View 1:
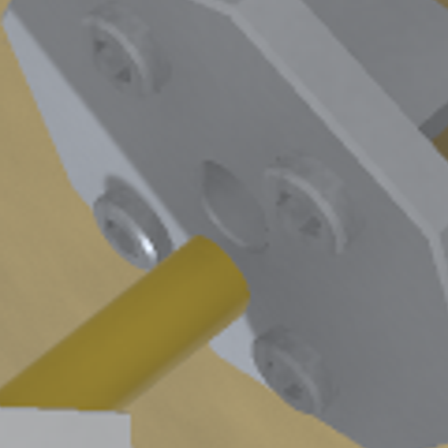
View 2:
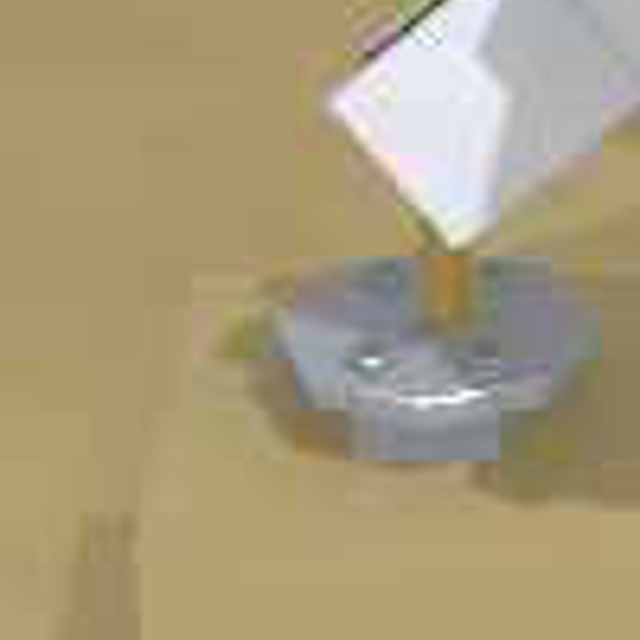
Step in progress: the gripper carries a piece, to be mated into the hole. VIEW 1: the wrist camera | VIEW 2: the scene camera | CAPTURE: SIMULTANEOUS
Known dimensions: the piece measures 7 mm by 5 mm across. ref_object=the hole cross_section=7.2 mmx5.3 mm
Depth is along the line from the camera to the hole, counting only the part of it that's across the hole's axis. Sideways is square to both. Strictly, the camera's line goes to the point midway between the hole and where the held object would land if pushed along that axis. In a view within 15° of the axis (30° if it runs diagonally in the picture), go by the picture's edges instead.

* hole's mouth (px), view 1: (231, 207)
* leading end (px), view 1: (218, 275)
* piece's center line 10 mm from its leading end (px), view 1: (93, 374)
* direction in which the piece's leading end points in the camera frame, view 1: [0.78, -0.55, 0.28]
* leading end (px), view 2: (448, 313)
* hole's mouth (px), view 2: (439, 317)
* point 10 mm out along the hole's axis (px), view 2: (437, 246)
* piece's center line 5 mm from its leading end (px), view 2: (445, 277)
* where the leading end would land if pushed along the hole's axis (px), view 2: (449, 331)
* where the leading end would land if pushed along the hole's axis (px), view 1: (247, 250)

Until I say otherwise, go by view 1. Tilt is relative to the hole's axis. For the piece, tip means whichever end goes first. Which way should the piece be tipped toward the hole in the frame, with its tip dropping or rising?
rising

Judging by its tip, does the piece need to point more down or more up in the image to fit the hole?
up

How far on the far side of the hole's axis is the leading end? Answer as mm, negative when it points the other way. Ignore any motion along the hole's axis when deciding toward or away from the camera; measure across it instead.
3

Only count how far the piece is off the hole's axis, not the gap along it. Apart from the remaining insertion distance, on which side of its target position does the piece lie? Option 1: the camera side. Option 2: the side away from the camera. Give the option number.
2

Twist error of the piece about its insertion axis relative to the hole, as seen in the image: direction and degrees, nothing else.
clockwise 8.1°

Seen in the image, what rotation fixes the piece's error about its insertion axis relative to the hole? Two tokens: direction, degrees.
anticlockwise 8.1
